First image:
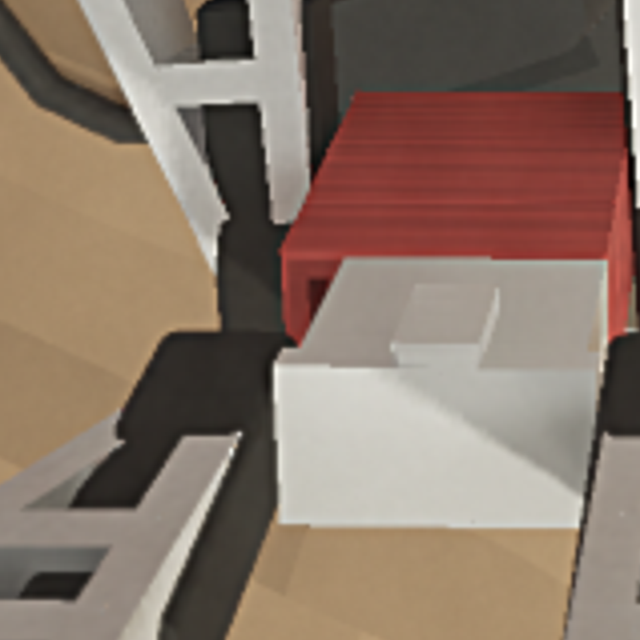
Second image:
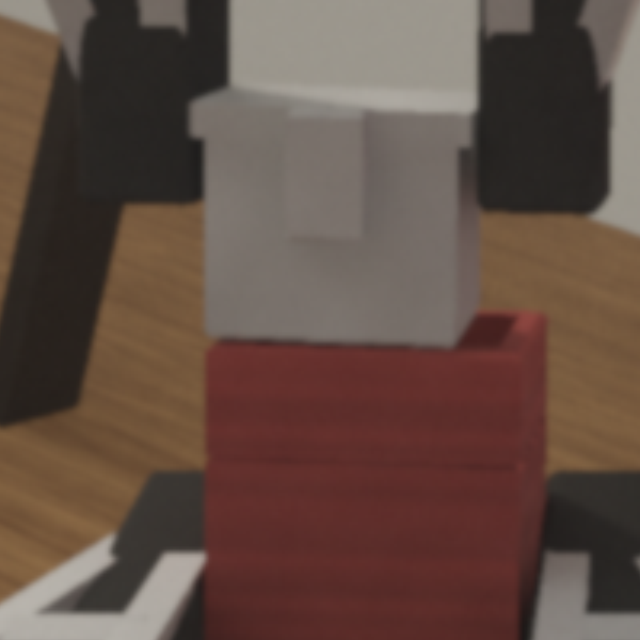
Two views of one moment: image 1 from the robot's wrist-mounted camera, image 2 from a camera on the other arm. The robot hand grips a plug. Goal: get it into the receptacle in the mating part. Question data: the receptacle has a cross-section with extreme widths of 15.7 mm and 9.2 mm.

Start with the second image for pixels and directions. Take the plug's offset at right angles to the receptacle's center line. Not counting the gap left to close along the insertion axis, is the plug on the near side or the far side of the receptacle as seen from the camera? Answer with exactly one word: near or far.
near

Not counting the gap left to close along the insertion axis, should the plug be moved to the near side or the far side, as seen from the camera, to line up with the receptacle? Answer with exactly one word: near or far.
far

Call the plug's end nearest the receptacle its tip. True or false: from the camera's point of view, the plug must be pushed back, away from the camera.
True

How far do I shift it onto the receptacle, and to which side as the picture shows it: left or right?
2.4 mm to the right

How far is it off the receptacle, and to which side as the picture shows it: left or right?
2.4 mm to the left

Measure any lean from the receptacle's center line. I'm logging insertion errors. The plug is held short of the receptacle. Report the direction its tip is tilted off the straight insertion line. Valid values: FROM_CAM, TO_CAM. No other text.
FROM_CAM
